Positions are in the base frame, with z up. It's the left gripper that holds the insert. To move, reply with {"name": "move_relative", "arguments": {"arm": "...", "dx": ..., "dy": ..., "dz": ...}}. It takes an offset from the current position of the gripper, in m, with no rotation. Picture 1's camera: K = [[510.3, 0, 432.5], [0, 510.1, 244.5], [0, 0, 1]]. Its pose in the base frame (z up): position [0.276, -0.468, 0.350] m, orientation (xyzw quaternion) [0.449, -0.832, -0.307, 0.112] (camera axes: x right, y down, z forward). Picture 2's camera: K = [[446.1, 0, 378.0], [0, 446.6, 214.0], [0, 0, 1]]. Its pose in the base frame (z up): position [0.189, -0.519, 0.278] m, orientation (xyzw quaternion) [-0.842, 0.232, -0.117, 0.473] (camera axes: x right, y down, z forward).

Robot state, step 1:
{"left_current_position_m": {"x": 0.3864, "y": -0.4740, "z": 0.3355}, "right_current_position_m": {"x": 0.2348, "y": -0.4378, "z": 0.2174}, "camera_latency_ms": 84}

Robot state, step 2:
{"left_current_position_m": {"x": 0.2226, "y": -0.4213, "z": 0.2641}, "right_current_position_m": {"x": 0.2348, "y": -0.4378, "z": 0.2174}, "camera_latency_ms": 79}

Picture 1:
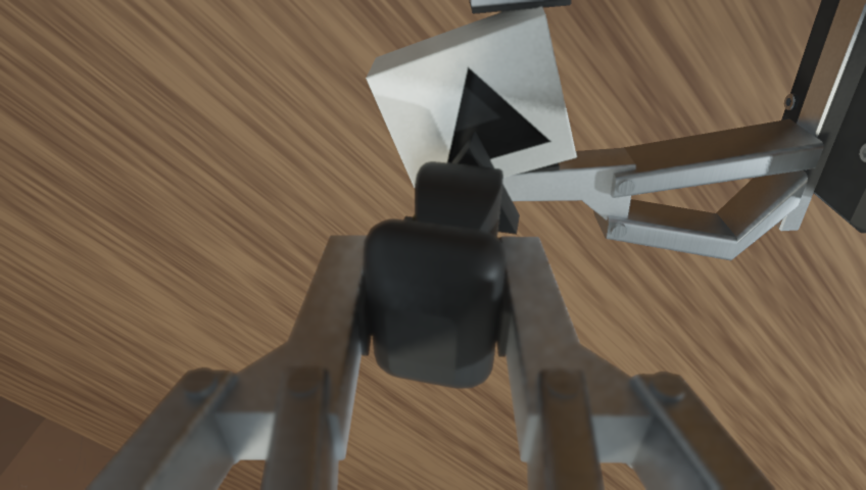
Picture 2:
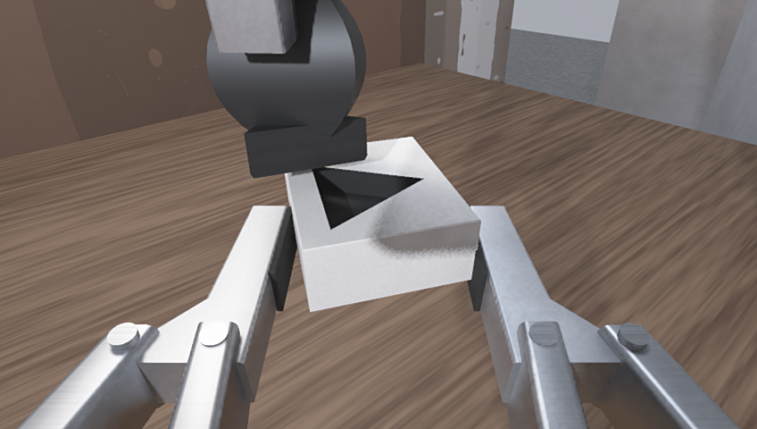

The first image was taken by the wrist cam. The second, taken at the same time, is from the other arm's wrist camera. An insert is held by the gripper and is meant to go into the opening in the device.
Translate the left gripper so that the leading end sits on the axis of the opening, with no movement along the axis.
{"name": "move_relative", "arguments": {"arm": "left", "dx": 0.0084, "dy": -0.0098, "dz": -0.0002}}
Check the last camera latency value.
79 ms
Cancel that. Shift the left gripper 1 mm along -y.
{"name": "move_relative", "arguments": {"arm": "left", "dx": 0.0000, "dy": -0.0010, "dz": 0.0000}}
